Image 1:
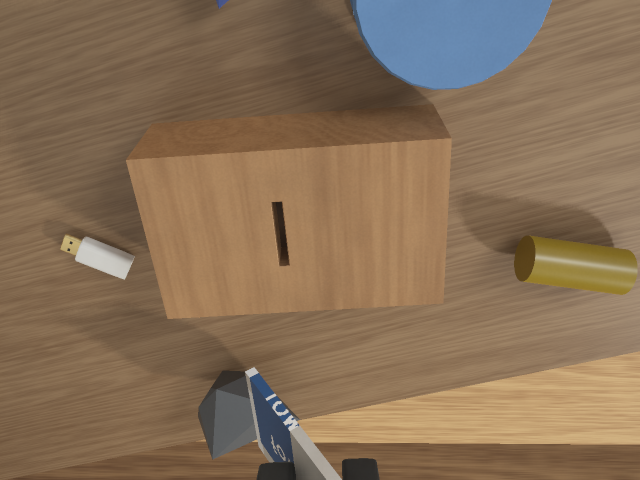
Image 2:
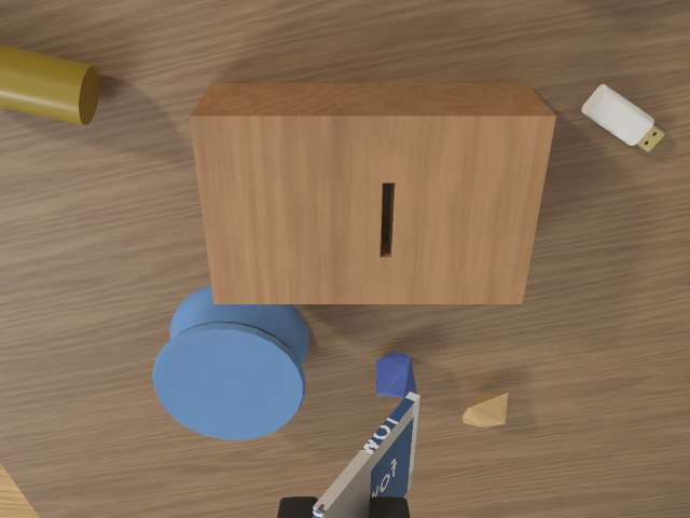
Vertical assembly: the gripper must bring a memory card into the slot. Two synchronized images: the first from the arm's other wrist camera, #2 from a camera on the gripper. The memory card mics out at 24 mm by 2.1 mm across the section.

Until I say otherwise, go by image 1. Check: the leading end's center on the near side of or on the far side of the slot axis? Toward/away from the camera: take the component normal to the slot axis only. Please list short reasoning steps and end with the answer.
Image 1: leading end at (256, 408), slot at (280, 235)
Image 2: leading end at (411, 439), slot at (387, 221)
Let g be the gap along the axis, d the offset away from image 1's camera, and s the offset to the right in image 1
s ≈ -1.1 mm
In image 1 it looks 37.4 mm out along the axis: 0.52 g + 0.86 d = 37.4
In image 2 it looks 43.5 mm out along the axis: 0.47 g - 0.83 d - 0.31 s = 43.5
Solving: g = 81.5 mm, d = -5.8 mm
Answer: near side
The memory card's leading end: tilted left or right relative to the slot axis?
left
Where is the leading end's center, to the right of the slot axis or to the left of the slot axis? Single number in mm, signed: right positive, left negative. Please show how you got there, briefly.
Leading end at (256, 408), slot at (280, 235)
Gap along the axis ≈ 81.8 mm
Pushed straight in, it lands at (278, 220)
Its miss has a component of 3.3 px left
Scale that way ≈ 2.96 px/mm
Offset = 3.3 / 2.96 = 1.1 mm
Answer: -1.1
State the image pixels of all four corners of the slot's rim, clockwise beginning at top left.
(271, 202), (281, 201), (289, 265), (279, 266)
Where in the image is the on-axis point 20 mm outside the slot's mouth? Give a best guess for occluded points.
(276, 268)
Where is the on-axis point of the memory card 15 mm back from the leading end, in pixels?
(292, 458)
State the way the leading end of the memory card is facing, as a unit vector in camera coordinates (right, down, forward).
[-0.55, -0.44, 0.71]
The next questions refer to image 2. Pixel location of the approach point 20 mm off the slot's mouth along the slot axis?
(391, 254)
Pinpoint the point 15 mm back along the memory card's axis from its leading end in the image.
(372, 490)
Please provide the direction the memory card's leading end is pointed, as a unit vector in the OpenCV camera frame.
[0.55, -0.39, 0.74]
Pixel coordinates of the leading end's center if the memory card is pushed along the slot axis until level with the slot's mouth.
(386, 237)
